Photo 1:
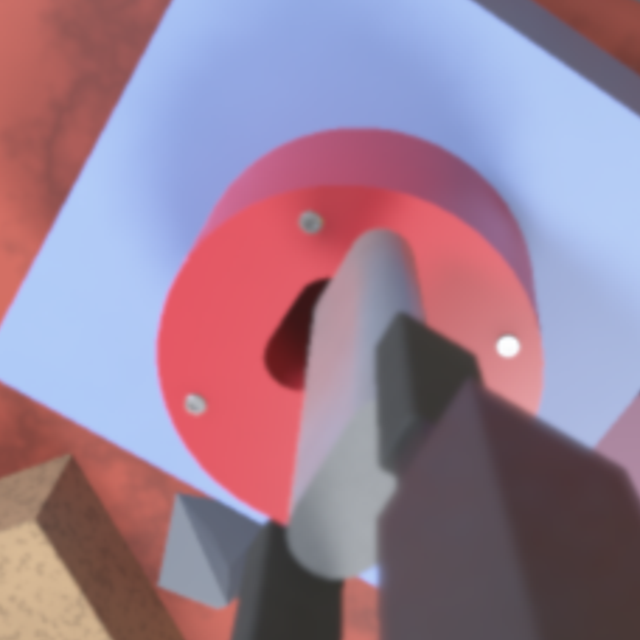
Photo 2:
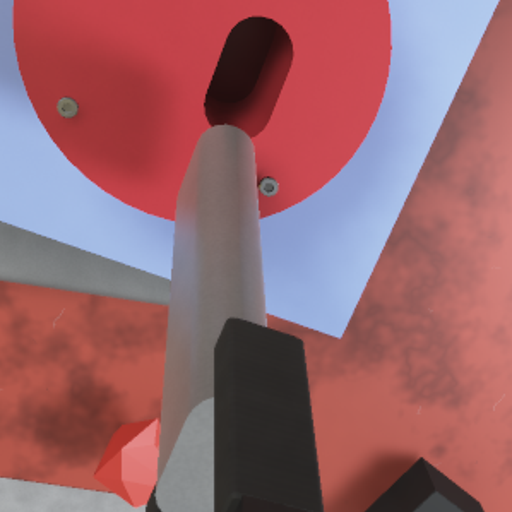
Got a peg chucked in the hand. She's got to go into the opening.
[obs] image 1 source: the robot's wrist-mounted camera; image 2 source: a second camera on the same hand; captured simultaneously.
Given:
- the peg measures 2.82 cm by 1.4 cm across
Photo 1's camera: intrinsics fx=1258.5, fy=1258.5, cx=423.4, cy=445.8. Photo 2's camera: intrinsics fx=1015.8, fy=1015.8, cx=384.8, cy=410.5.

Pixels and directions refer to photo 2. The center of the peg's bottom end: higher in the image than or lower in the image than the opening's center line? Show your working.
Leading end at (215, 178), opening at (248, 80)
Gap along the axis ≈ 16.4 mm
Pushed straight in, it lands at (212, 160)
Its miss has a component of 78.8 px toward the bottom of the picture
Scale that way ≈ 4.0 px/mm
Offset = 78.8 / 4.0 = 19.7 mm
Answer: Lower
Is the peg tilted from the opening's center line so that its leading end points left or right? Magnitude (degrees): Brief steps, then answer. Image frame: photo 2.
Leading end at (215, 178)
50 mm back along its center line: (214, 280)
If it were straight, that would be at (226, 247)
The difference has a component of 14.5 px left
At about 4.97 px/mm, that's 14.5 / 4.97 = 2.9 mm
Its back end leans asin(2.9 / 50) = 3° that way, so its leading end points right
Answer: 3° right
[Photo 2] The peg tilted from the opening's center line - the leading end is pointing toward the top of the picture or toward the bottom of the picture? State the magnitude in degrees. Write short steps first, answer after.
Leading end at (215, 178)
50 mm back along its center line: (214, 280)
If it were straight, that would be at (226, 247)
The difference has a component of 33.1 px toward the bottom of the picture
At about 4.66 px/mm, that's 33.1 / 4.66 = 7.1 mm
Its back end leans asin(7.1 / 50) = 8° that way, so its leading end points toward the top of the picture
Answer: 8° up
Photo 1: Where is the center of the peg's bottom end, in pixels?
(364, 289)
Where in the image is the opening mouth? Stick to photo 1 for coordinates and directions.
(314, 335)
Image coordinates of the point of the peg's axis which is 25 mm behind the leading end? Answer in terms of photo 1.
(365, 321)
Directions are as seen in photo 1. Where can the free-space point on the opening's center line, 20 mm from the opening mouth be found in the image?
(304, 373)
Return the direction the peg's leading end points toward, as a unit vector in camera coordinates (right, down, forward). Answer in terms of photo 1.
[-0.05, -0.36, 0.93]
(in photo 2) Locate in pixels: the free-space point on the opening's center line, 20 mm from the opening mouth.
(254, 96)
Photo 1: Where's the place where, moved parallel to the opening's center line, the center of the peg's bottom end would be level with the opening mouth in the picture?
(370, 262)
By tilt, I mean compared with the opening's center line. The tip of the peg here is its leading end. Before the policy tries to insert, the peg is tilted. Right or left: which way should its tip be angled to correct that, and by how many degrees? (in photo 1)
Right, 2 degrees
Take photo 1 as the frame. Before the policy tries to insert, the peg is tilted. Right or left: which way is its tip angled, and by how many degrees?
Left, 2 degrees
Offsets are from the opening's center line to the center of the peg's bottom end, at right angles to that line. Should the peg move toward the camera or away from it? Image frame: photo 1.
away
